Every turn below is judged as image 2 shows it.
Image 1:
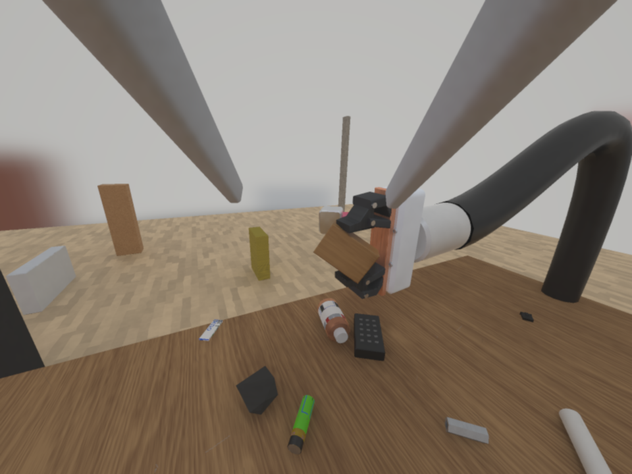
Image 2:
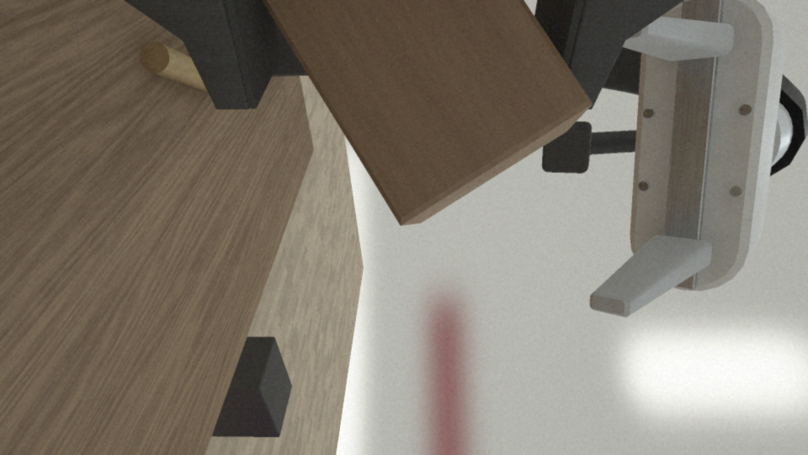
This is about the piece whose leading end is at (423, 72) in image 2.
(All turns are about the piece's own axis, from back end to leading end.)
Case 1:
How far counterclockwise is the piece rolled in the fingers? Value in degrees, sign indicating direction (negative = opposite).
32.1

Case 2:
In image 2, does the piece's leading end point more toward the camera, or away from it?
away
